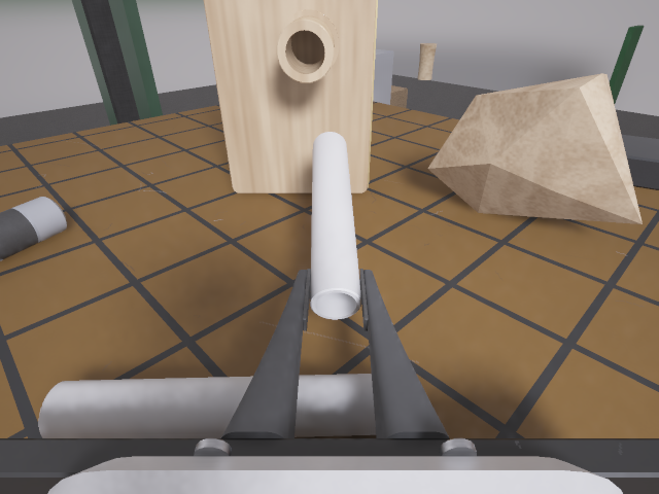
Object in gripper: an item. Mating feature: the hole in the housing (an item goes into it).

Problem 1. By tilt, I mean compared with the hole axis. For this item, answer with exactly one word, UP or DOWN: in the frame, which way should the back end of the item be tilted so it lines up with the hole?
UP
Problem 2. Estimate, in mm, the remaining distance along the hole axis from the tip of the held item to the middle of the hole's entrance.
Can't tell exactly from nearly end-on: probably 0 to 16 mm. A look from the side would help.
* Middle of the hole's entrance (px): [305, 52]
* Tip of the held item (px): [329, 147]
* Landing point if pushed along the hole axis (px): [329, 144]
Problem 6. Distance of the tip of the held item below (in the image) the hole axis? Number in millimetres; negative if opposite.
33.7
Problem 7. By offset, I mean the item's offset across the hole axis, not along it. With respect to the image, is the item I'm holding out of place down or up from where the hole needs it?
down
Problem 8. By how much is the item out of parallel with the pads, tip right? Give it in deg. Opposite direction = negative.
-1.8
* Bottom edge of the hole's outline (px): [306, 74]
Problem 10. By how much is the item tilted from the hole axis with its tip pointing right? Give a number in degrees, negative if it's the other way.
-1.8
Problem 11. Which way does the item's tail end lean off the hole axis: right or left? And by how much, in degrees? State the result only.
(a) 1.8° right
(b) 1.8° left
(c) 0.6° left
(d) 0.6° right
a
